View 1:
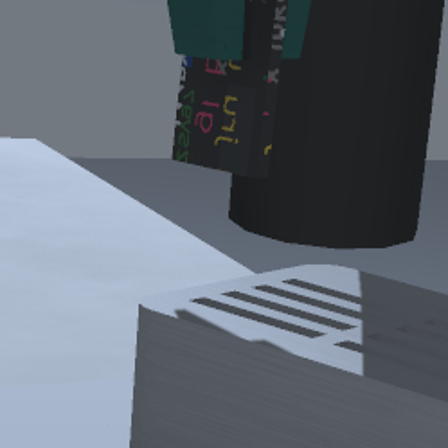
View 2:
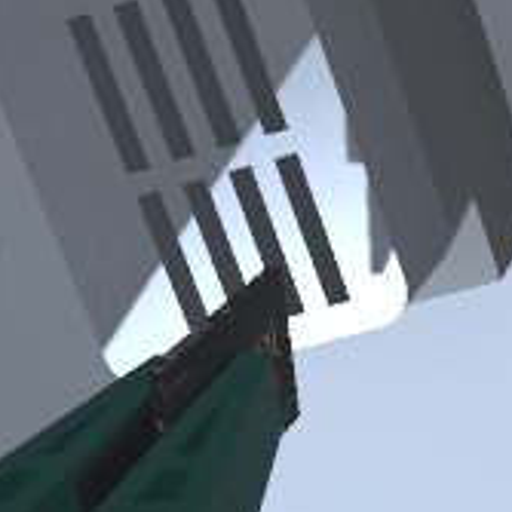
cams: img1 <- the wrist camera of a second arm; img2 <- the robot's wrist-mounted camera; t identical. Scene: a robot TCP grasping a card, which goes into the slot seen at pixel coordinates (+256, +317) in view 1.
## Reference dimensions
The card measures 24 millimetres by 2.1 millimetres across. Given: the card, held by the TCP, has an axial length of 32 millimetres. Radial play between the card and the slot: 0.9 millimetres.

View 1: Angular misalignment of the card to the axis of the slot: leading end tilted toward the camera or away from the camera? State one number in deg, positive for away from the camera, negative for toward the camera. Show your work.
If it were straight, the card would be seen about 79° from end-on
It's seen about 86° from end-on
Its tail end leans 86 - 79 = 7° away from the camera, so its leading end points toward the camera
So: -7
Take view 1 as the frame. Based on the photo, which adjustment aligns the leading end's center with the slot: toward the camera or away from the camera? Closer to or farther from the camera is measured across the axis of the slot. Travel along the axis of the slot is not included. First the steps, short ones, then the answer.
View 1: leading end at (218, 169), slot at (256, 317)
View 2: leading end at (284, 341), slot at (312, 230)
Let g be the gap along the axis, d the offset away from view 1's camera, and s the offset to the right in view 1
s ≈ -8.1 mm
In view 1 it looks 22.5 mm out along the axis: 0.97 g + 0.25 d = 22.5
In view 2 it looks 13.5 mm out along the axis: 0.43 g + 0.87 d + 0.24 s = 13.5
Solving: g = 21.3 mm, d = 7.2 mm
So: toward
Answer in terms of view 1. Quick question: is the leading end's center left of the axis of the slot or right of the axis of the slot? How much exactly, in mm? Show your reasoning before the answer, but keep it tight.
Leading end at (218, 169), slot at (256, 317)
Gap along the axis ≈ 21.4 mm
Pushed straight in, it lands at (207, 301)
Its miss has a component of 50.1 px left
Scale that way ≈ 6.21 px/mm
Offset = 50.1 / 6.21 = 8.1 mm
So: left, 8.1 mm
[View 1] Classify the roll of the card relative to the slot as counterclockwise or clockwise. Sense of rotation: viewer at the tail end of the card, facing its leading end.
clockwise
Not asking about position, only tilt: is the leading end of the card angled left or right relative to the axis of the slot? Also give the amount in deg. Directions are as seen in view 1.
left, 2°
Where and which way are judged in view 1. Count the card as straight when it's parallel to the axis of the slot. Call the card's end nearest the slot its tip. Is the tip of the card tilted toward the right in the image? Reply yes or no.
no
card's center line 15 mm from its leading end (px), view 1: (228, 71)
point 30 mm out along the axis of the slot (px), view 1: (273, 126)
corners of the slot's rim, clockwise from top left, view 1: (187, 300), (203, 297), (327, 334), (312, 338)
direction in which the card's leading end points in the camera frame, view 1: [-0.12, 0.95, 0.29]
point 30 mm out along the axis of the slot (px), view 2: (237, 293)
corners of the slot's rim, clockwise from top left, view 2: (273, 158), (296, 152), (351, 300), (328, 306)
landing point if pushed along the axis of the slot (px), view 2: (333, 292)
